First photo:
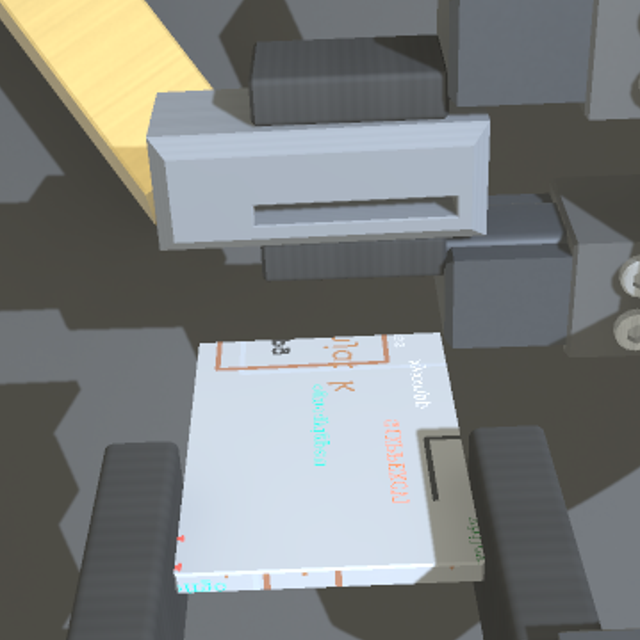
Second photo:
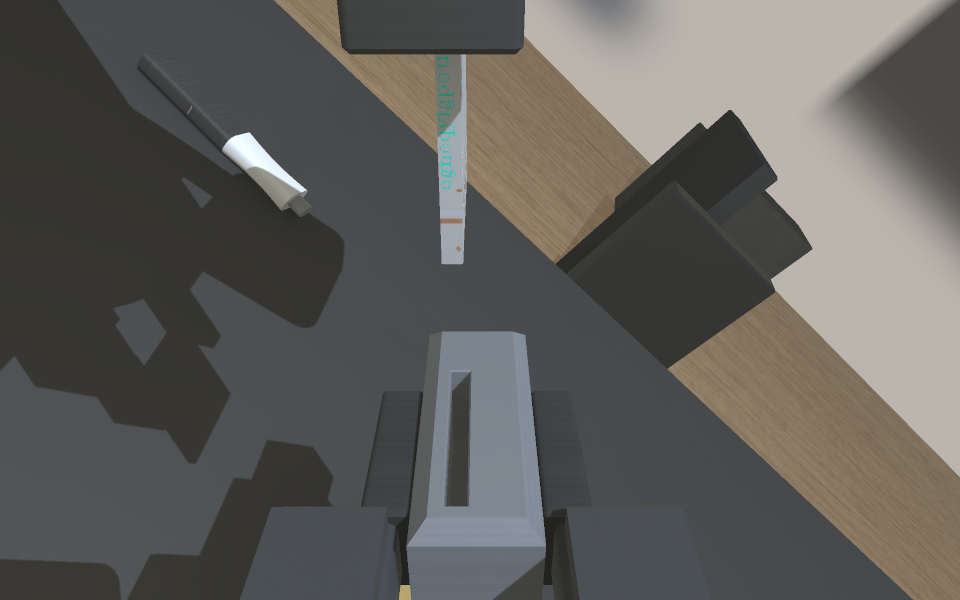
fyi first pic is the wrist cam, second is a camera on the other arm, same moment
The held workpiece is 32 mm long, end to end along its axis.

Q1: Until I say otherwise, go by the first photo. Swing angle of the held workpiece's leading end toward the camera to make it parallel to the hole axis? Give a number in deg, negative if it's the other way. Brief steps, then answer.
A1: If it were straight, the held workpiece would be seen about 34° from end-on
It's seen about 34° from end-on
Its rear end leans 34 - 34 = 0°
Answer: 0
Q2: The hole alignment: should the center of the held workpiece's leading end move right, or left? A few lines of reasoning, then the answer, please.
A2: Leading end at x=319, y=345, hole at x=355, y=211
Gap along the axis ≈ 28.4 mm
Pushed straight in, it lands at x=314, y=212
Its miss has a component of 40.9 px left
Scale that way ≈ 8.29 px/mm
Offset = 40.9 / 8.29 = 4.9 mm
Answer: Right
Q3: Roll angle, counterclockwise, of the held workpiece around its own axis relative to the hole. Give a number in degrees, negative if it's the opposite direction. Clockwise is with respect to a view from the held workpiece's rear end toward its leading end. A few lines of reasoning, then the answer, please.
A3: Across its leading end, its midline runs from x=200, y=350 to x=439, y=340
Matched to the hole, that would run from x=200, y=350 to x=439, y=340
So it's rolled about 0°
Answer: 0
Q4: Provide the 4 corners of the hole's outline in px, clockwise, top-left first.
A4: x=252, y=206, x=457, y=196, x=457, y=216, x=254, y=226
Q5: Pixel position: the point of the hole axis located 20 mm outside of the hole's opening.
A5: x=364, y=299
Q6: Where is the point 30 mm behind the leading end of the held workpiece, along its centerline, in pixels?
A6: x=328, y=560
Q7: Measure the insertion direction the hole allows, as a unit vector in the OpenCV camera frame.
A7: [0.00, -0.51, 0.86]
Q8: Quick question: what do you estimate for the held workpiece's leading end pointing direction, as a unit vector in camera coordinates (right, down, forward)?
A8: [0.00, -0.51, 0.86]
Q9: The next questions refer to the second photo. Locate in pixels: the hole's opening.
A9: x=458, y=429
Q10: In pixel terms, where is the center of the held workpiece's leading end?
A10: x=456, y=213
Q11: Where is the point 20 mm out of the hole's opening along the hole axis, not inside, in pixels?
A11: x=455, y=299
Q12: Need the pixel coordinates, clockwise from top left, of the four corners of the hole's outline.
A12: x=451, y=370, x=469, y=370, x=467, y=505, x=443, y=505
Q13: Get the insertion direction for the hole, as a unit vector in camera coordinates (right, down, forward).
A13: [0.00, 0.85, 0.53]
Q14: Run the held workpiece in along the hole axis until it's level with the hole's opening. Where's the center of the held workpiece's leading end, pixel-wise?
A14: x=460, y=404
